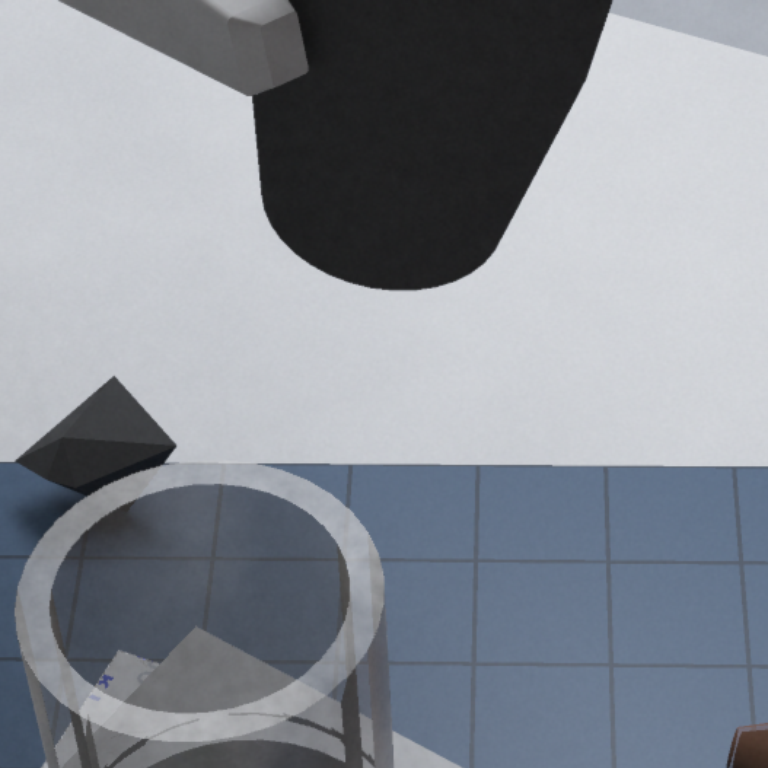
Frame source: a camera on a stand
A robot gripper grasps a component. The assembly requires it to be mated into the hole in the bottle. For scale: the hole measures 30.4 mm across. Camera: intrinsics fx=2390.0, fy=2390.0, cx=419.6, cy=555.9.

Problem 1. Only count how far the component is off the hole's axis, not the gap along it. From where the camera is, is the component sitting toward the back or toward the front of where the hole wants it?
back
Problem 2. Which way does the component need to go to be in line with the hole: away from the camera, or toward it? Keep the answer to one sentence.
It needs to go toward the camera.
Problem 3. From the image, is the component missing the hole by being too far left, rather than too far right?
No
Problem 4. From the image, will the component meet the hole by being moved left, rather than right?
Yes
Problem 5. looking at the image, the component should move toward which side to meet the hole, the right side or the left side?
the left side
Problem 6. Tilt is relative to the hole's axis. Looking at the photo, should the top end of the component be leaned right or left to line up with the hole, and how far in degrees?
Left, 10°
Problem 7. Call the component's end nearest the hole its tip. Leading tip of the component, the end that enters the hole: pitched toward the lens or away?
Away
